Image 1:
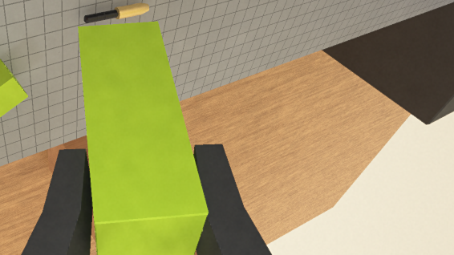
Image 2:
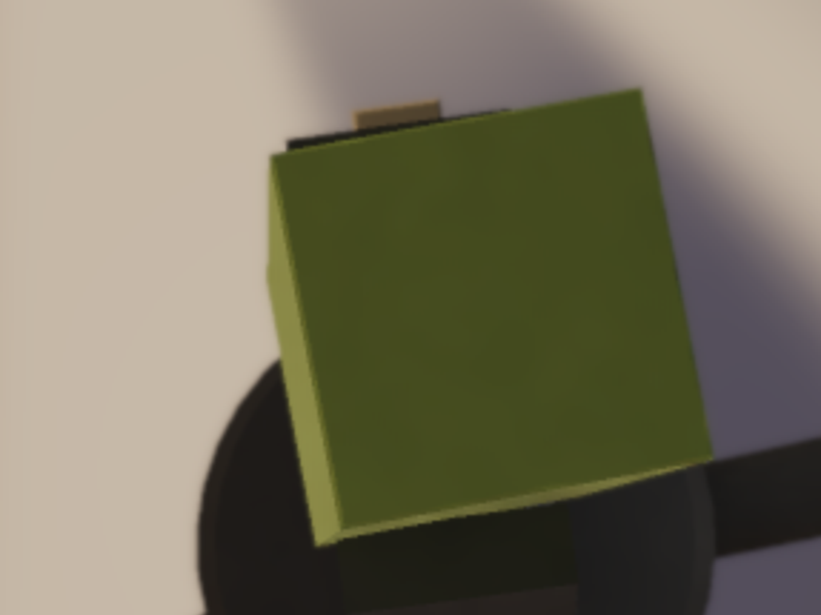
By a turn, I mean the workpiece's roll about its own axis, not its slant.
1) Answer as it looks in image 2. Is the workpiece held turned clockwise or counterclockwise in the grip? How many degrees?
Counterclockwise, 4 degrees
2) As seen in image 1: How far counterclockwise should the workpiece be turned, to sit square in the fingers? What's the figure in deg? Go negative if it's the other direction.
4
